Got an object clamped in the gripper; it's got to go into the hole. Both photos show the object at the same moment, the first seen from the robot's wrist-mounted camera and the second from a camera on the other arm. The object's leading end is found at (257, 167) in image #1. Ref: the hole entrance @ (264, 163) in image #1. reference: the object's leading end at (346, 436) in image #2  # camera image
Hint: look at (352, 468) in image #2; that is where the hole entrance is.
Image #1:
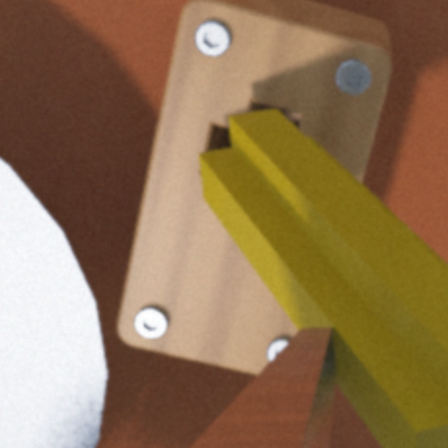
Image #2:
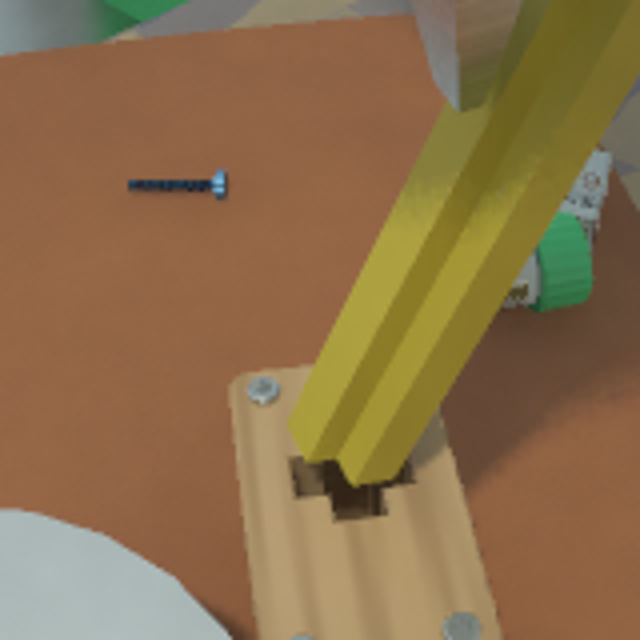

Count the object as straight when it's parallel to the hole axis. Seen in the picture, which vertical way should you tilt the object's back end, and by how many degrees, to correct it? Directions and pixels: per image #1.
Up, 6°

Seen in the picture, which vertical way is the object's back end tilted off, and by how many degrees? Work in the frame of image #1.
Down, 6°

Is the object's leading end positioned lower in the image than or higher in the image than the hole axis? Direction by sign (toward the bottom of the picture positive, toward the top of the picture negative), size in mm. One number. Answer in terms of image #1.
-1

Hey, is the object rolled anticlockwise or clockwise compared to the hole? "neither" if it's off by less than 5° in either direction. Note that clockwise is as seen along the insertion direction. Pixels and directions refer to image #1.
anticlockwise

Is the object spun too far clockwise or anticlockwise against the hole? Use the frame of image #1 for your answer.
anticlockwise

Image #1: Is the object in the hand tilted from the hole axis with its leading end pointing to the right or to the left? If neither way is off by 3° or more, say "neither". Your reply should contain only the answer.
left

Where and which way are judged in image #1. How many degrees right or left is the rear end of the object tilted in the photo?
21° right.

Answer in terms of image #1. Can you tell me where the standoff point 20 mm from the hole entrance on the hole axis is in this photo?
(251, 196)

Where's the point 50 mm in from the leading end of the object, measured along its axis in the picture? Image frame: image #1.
(375, 299)

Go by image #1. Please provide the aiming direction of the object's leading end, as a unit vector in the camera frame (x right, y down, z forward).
[-0.43, -0.40, 0.81]

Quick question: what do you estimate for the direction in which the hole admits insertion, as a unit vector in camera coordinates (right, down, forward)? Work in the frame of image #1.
[-0.09, -0.34, 0.94]

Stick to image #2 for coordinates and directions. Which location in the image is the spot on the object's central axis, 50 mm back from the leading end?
(494, 169)

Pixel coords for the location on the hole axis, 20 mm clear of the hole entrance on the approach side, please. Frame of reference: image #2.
(350, 380)

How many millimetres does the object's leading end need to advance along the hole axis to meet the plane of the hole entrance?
7 mm

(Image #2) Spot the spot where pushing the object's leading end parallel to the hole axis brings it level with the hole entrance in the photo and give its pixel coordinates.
(347, 464)

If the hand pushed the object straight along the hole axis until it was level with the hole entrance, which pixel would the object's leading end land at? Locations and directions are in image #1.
(261, 156)

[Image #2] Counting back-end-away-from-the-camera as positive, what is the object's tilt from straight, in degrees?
3 degrees

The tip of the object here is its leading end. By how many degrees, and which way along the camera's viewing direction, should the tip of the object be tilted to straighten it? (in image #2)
3° away from the camera
